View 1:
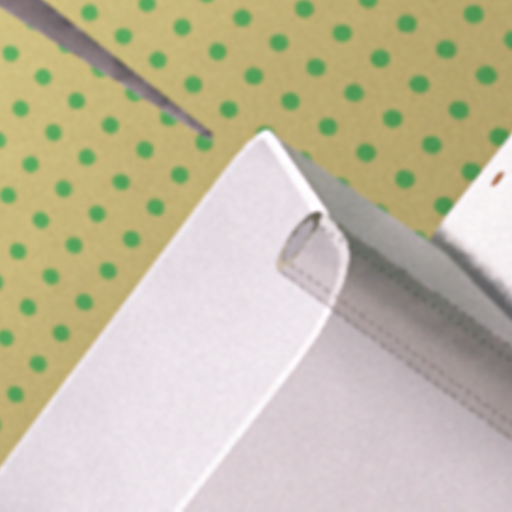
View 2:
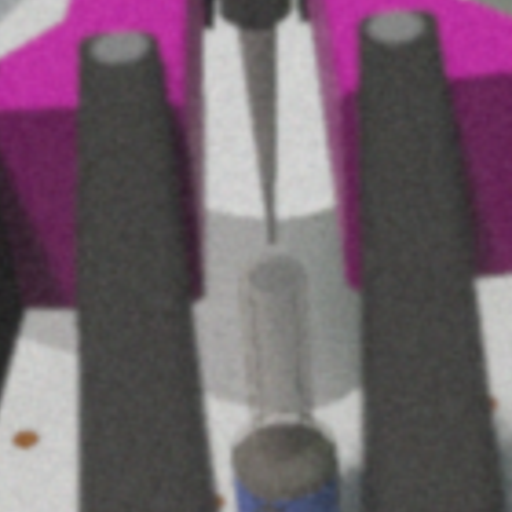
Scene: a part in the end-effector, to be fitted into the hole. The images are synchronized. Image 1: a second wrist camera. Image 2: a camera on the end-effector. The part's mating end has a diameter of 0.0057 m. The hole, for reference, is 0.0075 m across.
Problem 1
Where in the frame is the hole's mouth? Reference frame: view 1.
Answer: (298, 240)
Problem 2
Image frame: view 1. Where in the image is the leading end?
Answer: (211, 136)
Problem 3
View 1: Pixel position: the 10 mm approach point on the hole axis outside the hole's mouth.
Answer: (240, 199)
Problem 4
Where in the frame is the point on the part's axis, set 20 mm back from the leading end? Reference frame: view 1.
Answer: (94, 54)
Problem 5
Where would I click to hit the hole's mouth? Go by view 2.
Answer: (271, 276)
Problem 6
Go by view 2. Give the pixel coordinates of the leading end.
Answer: (272, 242)
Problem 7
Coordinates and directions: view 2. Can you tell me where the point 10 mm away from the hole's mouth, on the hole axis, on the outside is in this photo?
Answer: (268, 232)
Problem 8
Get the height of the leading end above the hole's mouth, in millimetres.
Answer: 20.7
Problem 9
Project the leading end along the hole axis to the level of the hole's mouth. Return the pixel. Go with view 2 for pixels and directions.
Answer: (279, 337)
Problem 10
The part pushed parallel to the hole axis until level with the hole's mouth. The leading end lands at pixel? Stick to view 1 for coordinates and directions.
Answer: (339, 227)
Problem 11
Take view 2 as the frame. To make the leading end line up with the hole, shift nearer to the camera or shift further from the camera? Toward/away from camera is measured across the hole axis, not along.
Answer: Further
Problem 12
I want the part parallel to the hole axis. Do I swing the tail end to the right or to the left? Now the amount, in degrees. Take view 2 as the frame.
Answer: 0°
